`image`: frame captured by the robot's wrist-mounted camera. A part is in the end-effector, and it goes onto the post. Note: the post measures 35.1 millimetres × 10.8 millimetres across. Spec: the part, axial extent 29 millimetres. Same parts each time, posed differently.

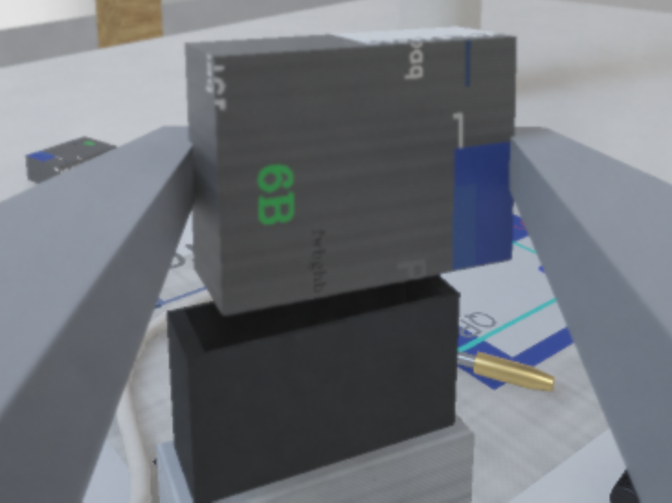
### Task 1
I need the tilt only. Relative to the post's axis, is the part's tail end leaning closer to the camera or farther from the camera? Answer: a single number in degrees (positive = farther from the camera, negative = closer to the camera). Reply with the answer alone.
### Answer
+6

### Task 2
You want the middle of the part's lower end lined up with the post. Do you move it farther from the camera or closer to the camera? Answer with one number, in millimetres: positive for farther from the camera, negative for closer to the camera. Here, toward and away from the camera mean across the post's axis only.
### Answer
-3.5

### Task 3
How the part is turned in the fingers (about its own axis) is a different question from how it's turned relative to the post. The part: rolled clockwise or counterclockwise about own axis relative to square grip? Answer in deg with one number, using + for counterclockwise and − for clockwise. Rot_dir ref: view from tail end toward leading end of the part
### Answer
+24

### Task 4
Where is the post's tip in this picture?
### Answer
(316, 301)

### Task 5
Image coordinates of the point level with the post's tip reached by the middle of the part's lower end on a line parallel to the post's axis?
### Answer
(354, 287)

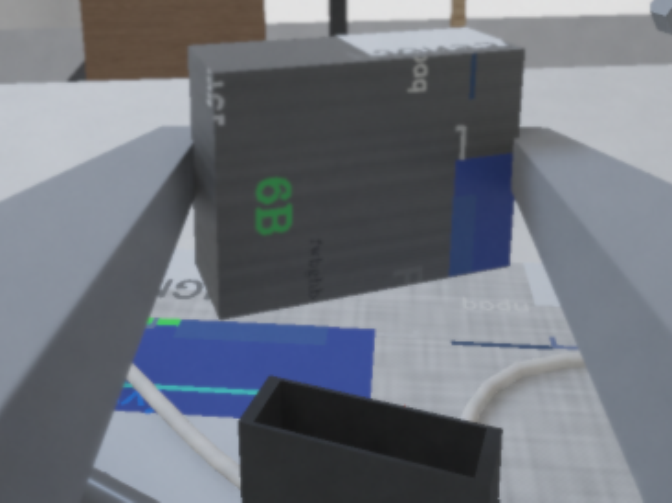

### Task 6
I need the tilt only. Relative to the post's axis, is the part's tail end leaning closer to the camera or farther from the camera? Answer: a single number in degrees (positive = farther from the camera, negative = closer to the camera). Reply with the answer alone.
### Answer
+1

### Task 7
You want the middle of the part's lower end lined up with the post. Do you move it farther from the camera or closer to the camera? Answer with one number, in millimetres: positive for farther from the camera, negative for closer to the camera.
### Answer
+1.0

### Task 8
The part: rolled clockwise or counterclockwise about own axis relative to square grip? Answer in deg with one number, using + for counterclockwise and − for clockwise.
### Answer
+21

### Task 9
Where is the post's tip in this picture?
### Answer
(369, 425)

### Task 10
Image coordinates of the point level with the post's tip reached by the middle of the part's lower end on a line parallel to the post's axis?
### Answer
(352, 429)

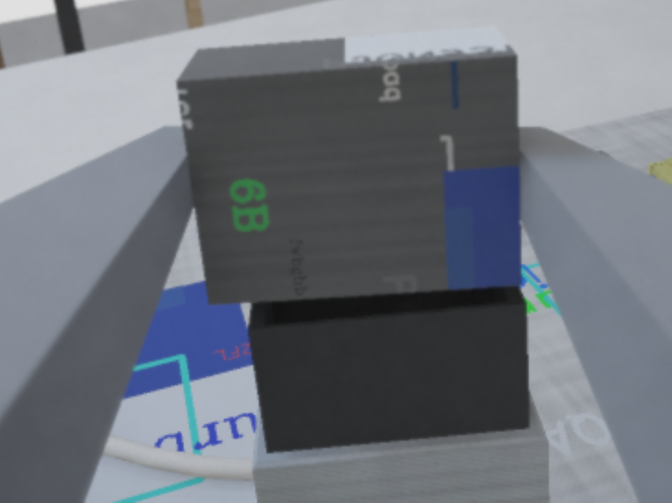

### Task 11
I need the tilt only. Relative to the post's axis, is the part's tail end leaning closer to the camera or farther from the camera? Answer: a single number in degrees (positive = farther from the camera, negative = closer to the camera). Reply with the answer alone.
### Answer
+2

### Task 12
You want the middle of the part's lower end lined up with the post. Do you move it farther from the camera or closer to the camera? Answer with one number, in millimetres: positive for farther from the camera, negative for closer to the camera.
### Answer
-0.1

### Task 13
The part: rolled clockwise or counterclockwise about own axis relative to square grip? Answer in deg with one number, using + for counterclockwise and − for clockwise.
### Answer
0

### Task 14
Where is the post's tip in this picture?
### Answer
(383, 291)

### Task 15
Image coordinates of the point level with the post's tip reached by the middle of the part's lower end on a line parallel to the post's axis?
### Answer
(365, 292)

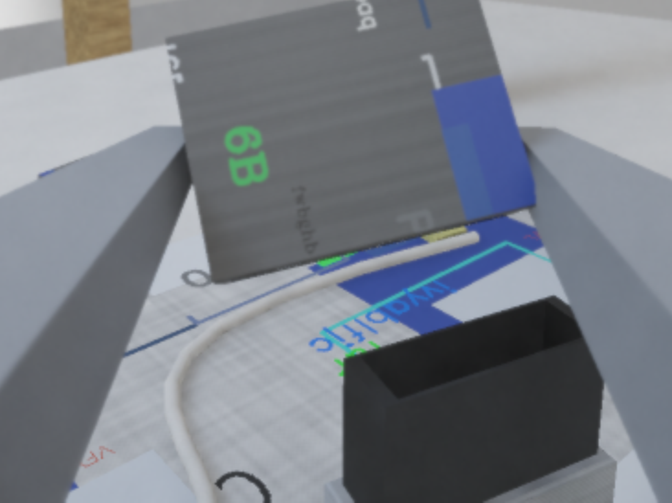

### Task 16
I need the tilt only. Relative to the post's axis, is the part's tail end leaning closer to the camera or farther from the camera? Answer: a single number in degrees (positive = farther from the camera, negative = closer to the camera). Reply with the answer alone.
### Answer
+27

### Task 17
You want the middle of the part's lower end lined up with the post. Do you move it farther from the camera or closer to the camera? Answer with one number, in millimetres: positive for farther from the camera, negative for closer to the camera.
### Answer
+7.3

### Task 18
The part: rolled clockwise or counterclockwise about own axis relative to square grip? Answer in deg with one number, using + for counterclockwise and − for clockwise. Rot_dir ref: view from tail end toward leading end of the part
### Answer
+3

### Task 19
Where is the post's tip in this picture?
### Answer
(479, 344)

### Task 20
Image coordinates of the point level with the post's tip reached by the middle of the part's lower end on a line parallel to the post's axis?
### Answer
(372, 369)

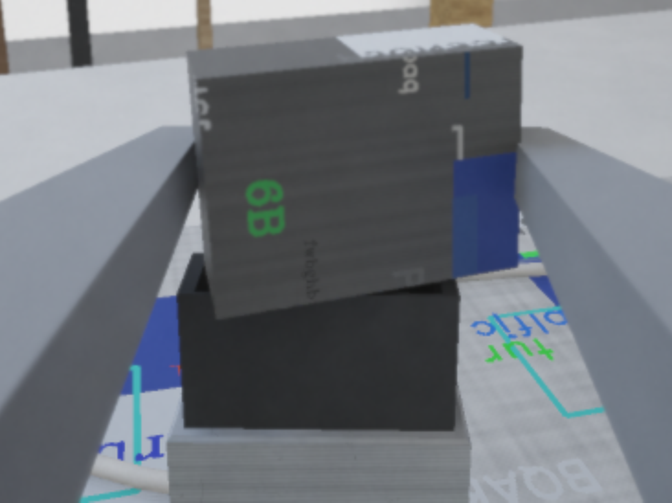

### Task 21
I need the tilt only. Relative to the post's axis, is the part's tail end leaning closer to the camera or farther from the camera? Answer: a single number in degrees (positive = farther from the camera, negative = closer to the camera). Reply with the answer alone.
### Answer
0

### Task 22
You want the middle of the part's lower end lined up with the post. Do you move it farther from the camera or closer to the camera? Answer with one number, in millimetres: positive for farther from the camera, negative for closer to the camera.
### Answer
0.0

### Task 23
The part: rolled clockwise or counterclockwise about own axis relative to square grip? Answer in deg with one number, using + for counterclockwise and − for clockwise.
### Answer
+15

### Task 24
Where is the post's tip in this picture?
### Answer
(319, 273)

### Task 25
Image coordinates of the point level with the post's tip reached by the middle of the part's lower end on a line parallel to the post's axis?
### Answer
(358, 273)

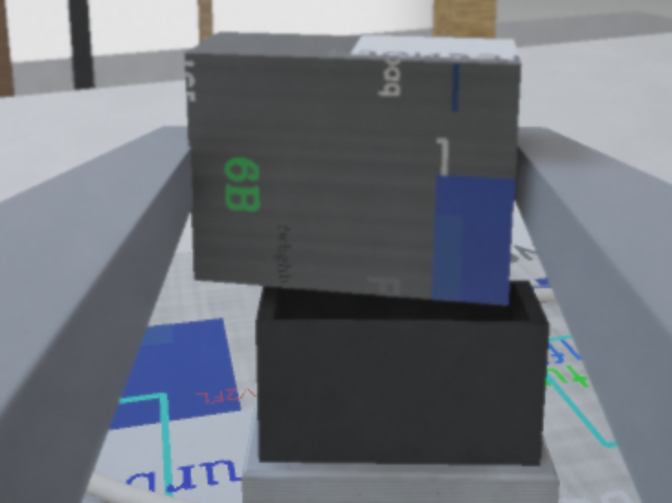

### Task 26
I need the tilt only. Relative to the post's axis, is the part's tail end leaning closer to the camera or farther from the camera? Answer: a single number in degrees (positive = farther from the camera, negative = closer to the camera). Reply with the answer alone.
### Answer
0

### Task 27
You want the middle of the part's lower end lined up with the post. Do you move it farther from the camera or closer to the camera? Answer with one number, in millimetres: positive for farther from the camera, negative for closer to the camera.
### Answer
-3.0

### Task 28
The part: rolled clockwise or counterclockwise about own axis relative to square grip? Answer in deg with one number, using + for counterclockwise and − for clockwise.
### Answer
-8

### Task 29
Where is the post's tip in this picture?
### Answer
(399, 300)

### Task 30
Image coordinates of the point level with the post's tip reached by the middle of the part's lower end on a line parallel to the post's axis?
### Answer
(353, 287)

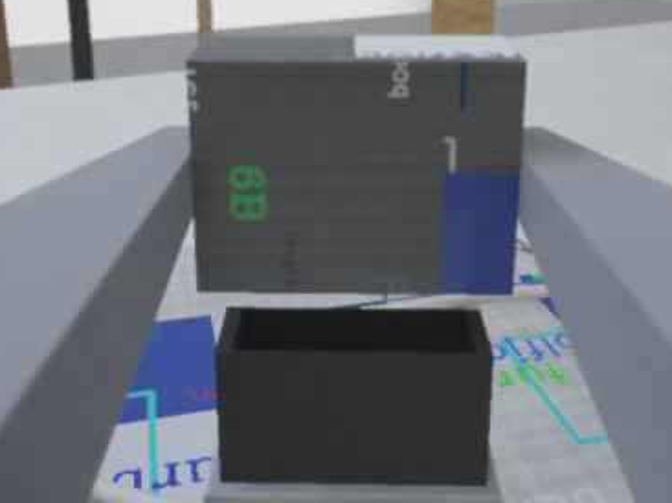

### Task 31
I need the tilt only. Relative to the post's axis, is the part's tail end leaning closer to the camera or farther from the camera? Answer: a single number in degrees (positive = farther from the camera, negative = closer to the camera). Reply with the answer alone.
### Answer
0

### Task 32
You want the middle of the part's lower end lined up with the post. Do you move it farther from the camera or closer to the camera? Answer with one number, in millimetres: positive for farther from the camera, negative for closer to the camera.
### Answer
0.0

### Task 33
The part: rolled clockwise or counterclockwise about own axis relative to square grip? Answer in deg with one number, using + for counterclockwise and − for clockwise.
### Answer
0

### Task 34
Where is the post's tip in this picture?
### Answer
(353, 329)

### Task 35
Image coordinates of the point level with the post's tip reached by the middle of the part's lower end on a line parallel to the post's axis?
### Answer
(353, 329)
